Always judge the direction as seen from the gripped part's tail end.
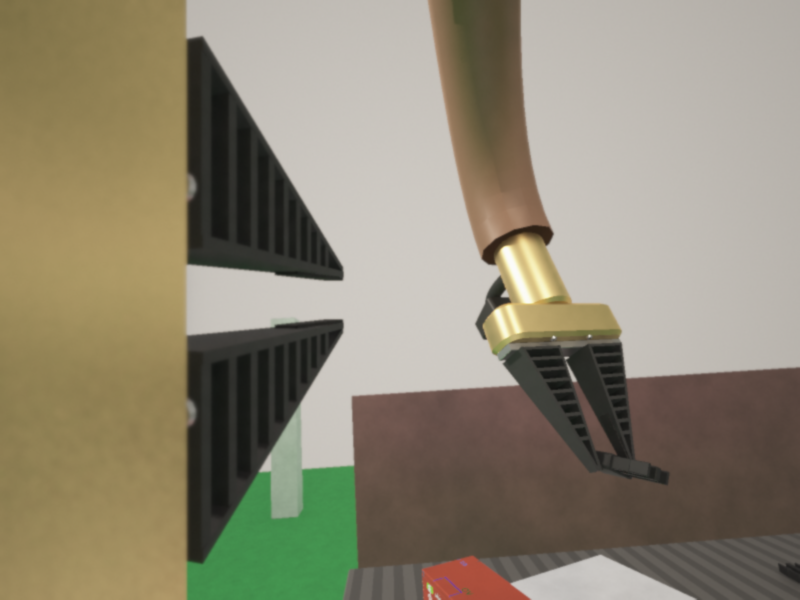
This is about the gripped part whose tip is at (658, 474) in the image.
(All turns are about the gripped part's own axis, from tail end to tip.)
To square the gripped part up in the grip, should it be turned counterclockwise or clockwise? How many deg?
26 degrees clockwise

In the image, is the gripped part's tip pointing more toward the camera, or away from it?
toward

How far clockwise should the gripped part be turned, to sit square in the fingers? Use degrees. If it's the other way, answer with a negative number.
26
